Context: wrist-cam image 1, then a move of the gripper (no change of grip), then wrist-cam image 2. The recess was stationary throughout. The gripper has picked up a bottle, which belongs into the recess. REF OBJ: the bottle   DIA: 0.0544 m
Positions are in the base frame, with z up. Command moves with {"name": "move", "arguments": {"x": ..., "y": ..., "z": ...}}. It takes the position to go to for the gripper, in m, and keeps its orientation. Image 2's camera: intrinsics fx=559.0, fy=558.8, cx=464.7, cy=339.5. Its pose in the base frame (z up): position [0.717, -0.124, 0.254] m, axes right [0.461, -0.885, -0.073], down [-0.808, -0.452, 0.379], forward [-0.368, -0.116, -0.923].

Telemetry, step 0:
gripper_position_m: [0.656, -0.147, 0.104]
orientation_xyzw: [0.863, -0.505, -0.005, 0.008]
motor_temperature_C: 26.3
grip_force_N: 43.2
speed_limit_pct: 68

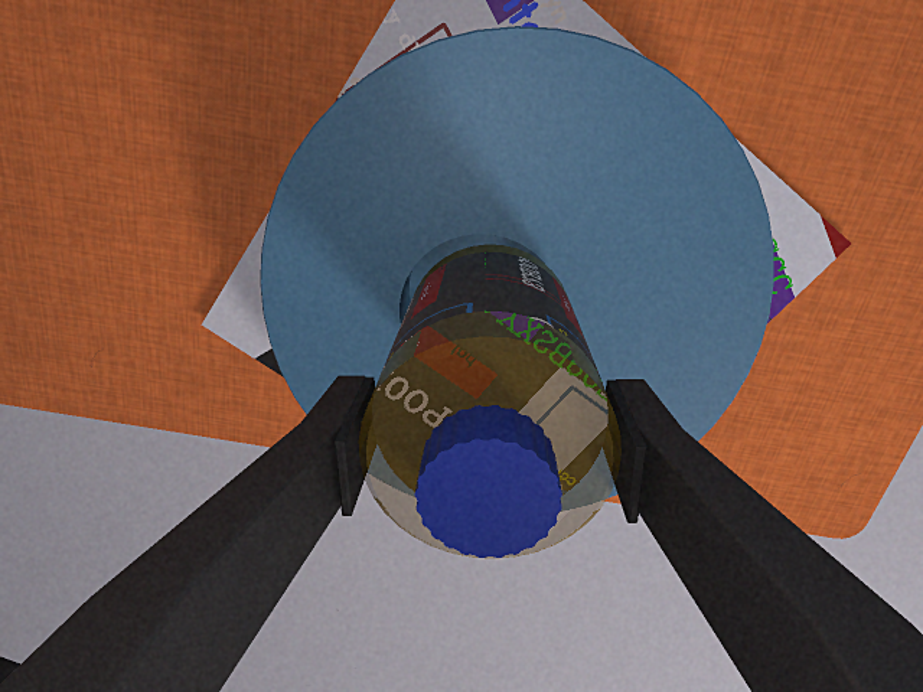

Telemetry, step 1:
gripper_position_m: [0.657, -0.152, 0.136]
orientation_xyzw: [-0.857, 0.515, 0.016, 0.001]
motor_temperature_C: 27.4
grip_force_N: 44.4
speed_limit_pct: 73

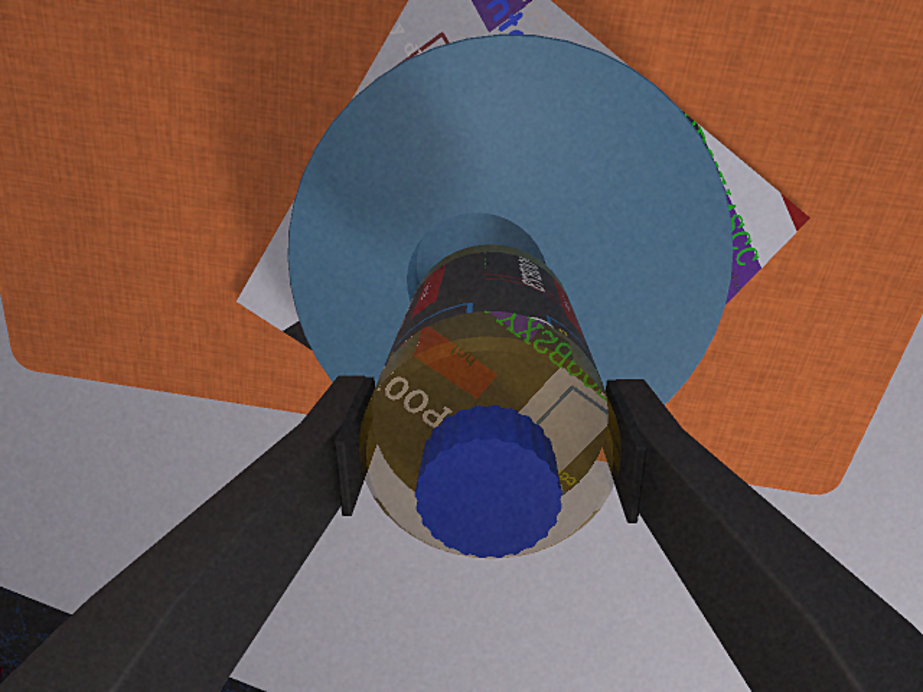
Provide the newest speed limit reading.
73%
